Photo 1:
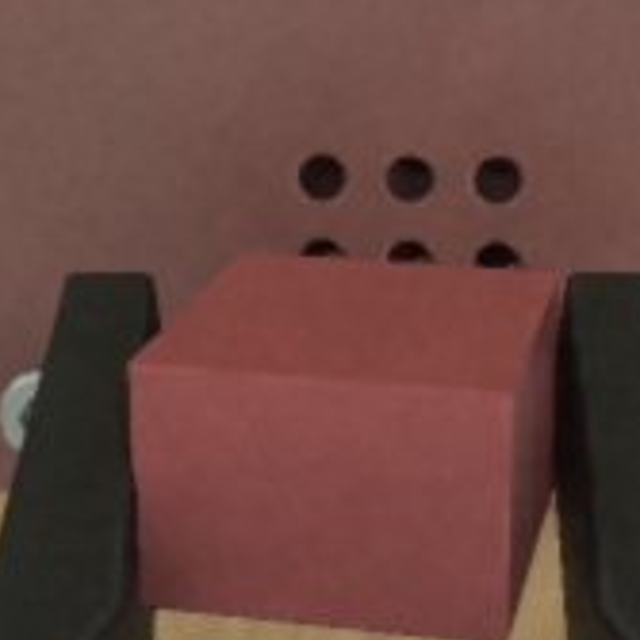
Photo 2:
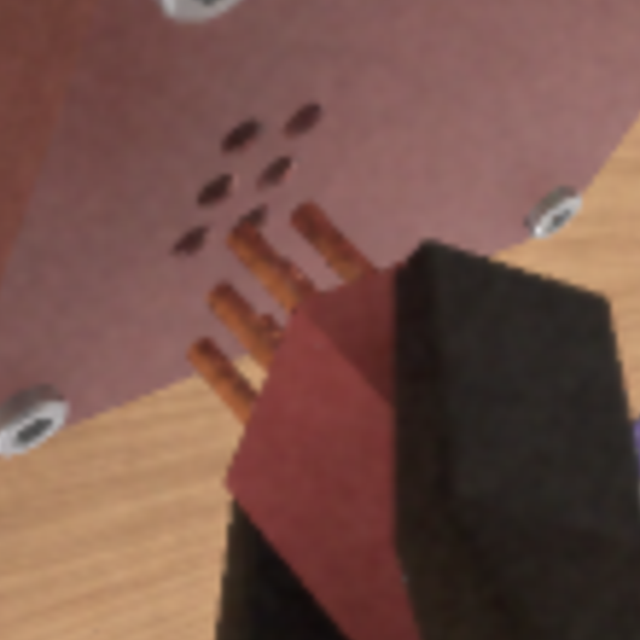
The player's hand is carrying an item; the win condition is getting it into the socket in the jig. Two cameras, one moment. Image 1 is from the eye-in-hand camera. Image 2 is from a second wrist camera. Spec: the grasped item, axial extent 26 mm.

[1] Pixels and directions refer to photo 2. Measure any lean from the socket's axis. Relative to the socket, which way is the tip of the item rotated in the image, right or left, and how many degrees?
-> Left, 5 degrees

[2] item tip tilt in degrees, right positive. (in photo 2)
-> -5

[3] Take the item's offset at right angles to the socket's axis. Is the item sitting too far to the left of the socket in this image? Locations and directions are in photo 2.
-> Yes

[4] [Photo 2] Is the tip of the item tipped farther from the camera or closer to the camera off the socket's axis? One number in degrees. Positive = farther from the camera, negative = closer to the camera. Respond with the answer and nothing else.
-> 5

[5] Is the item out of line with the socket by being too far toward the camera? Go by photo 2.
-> Yes
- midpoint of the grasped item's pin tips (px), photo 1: [426, 319]
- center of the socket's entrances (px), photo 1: [409, 223]
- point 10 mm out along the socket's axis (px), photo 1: [395, 273]
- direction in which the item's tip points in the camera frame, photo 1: [0.22, -0.22, 0.95]
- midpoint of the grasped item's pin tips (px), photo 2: [249, 281]
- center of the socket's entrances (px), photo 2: [248, 182]
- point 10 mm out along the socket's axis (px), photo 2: [335, 295]
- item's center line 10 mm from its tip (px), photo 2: [348, 391]
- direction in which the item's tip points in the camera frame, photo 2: [-0.64, -0.65, 0.42]
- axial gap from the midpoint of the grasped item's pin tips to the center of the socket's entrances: 0.0062 m
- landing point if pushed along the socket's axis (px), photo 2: [196, 210]
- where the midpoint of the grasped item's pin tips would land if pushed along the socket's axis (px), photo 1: [433, 285]
